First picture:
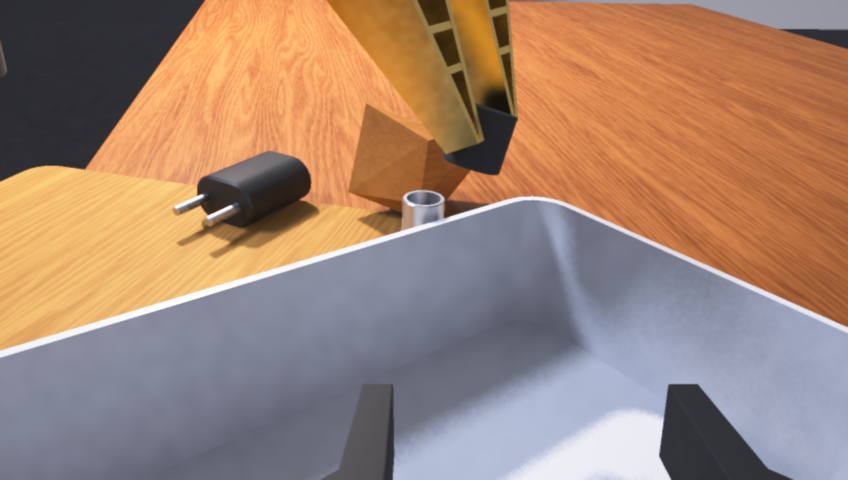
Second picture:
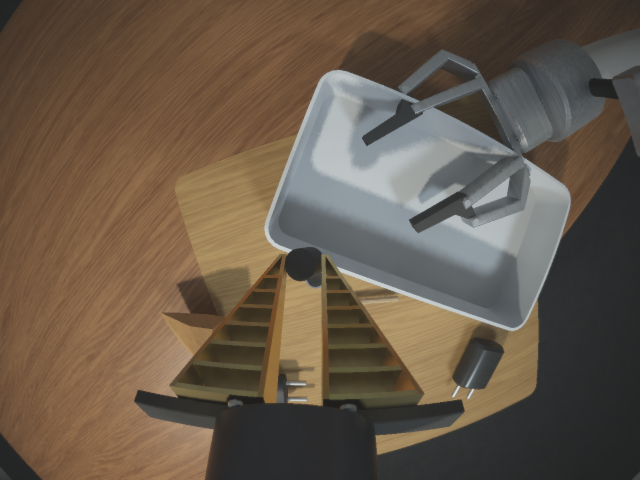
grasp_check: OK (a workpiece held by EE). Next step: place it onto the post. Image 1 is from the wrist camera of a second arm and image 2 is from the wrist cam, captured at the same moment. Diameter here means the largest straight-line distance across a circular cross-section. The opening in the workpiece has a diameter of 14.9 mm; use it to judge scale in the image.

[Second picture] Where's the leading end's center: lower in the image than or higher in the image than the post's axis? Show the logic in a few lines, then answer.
Leading end at (310, 261), post at (315, 278)
Gap along the axis ≈ 13.1 mm
Pushed straight on, it lands at (311, 257)
Its miss has a component of 21.7 px toward the top of the picture
Scale that way ≈ 1.53 px/mm
Offset = 21.7 / 1.53 = 14.2 mm
Answer: Higher
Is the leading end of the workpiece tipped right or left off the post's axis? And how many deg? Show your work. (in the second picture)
Leading end at (310, 261)
10 mm back along its center line: (304, 263)
If it were straight, that would be at (309, 265)
The difference has a component of 5.2 px left
At about 1.8 px/mm, that's 5.2 / 1.8 = 2.9 mm
Its tail end leans asin(2.9 / 10) = 17° that way, so its leading end points right
Answer: 17° right
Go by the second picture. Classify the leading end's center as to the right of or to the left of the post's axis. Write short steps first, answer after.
Leading end at (310, 261), post at (315, 278)
Gap along the axis ≈ 13.1 mm
Pushed straight on, it lands at (311, 257)
Its miss has a component of 4.3 px left
Scale that way ≈ 1.58 px/mm
Offset = 4.3 / 1.58 = 2.7 mm
Answer: Left
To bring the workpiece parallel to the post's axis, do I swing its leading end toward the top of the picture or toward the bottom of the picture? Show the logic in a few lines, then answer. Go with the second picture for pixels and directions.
Leading end at (310, 261)
10 mm back along its center line: (304, 263)
If it were straight, that would be at (309, 265)
The difference has a component of 2.1 px toward the top of the picture
At about 1.75 px/mm, that's 2.1 / 1.75 = 1.2 mm
Its tail end leans asin(1.2 / 10) = 7° that way, so its leading end points toward the bottom of the picture
Answer: Up
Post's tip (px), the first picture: (423, 198)
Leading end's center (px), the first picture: (470, 166)
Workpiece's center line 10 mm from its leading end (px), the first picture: (481, 133)
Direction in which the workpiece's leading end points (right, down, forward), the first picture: [-0.29, 0.92, 0.25]
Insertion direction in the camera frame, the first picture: [-0.04, 0.89, 0.45]
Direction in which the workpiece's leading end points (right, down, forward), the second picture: [0.32, -0.01, 0.95]
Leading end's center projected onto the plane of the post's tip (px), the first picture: (467, 206)
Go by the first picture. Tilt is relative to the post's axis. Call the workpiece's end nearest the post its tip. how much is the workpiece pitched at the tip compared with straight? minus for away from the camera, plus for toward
+12°
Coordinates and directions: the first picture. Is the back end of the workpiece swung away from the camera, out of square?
Yes
